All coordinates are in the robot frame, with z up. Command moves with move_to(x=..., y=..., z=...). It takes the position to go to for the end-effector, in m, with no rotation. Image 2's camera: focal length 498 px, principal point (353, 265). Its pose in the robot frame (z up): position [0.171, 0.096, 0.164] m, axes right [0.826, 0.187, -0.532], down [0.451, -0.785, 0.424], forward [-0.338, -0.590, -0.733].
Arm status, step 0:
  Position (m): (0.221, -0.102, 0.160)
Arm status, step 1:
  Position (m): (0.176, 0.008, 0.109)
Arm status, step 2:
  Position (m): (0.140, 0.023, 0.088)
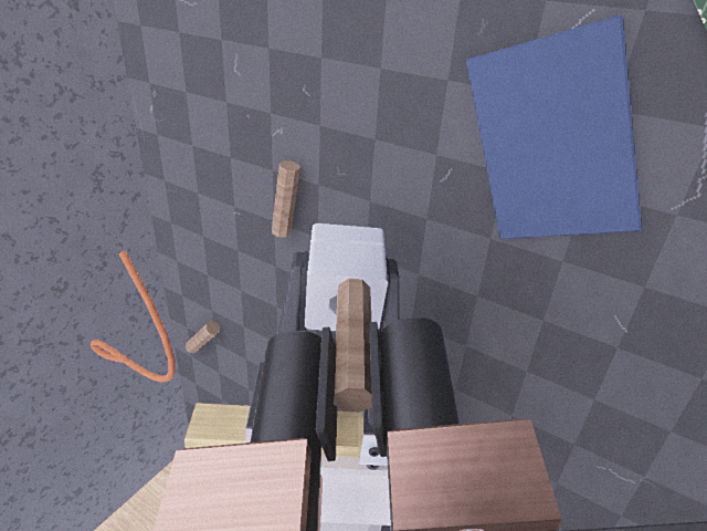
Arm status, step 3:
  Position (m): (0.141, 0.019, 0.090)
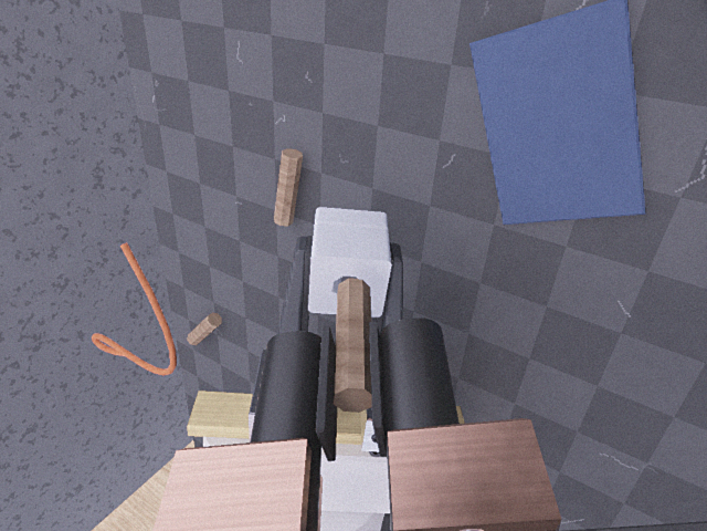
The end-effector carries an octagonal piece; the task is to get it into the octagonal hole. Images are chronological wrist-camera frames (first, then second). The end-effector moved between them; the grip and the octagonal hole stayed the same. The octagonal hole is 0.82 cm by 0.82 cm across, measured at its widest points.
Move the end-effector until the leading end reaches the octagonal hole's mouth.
move_to(x=0.135, y=0.011, z=0.081)

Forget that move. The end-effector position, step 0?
(0.221, -0.102, 0.160)

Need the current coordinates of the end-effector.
(0.141, 0.019, 0.090)
